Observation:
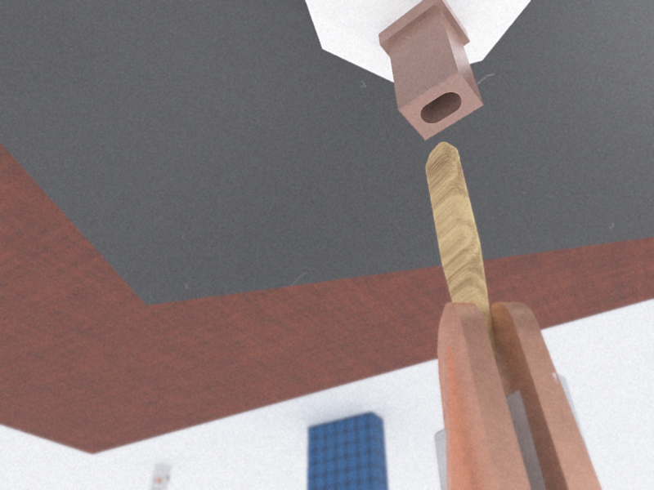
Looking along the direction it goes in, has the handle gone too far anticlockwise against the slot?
Yes

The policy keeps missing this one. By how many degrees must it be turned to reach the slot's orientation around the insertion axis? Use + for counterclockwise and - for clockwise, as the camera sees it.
-21°

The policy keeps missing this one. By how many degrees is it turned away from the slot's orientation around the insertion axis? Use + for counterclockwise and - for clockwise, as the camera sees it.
21°

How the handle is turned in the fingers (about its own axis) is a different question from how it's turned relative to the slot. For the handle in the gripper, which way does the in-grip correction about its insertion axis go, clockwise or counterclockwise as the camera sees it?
counterclockwise

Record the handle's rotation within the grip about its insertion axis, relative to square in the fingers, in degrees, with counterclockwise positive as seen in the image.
-29°

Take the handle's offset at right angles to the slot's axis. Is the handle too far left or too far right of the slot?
left

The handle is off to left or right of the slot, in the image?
Left

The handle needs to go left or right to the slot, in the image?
Right
